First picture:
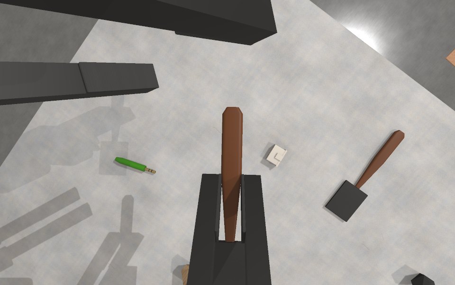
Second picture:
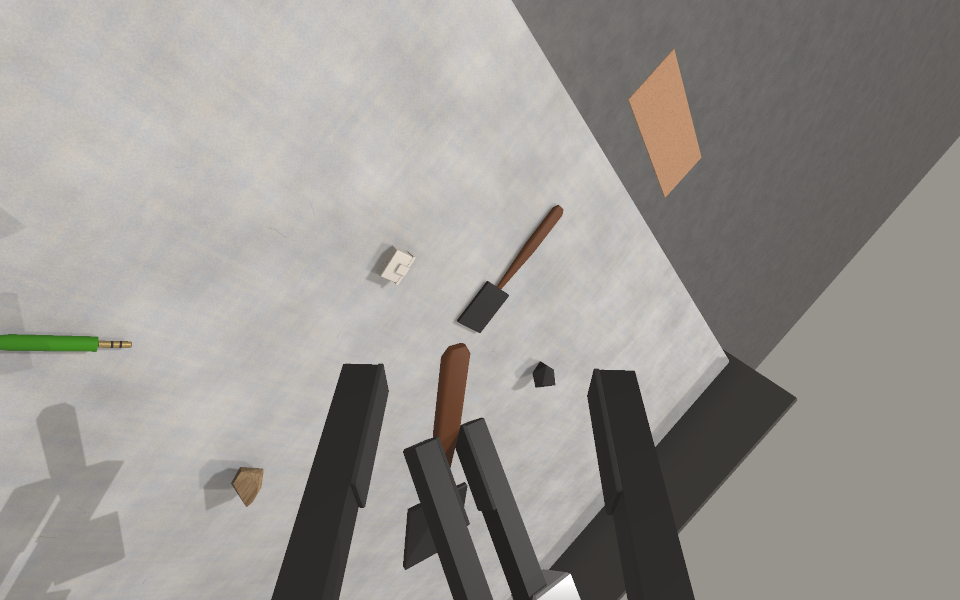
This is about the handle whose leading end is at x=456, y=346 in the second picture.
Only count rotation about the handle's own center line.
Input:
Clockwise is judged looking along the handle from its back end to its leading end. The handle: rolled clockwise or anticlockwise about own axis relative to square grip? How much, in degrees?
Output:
Anticlockwise, 2°
